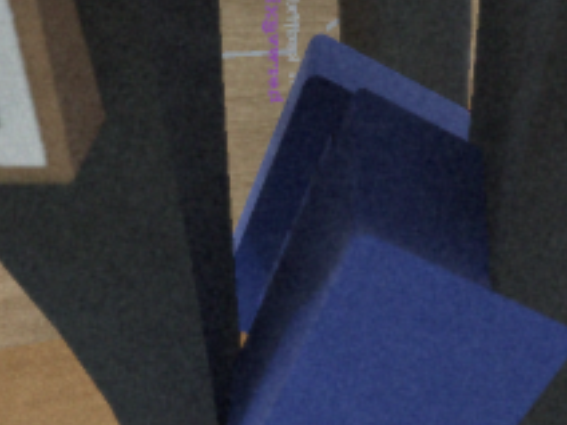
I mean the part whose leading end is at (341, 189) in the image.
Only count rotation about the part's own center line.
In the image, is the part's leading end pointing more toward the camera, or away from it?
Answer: Away
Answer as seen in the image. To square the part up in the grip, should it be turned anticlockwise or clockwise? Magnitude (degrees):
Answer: 24.6° anticlockwise
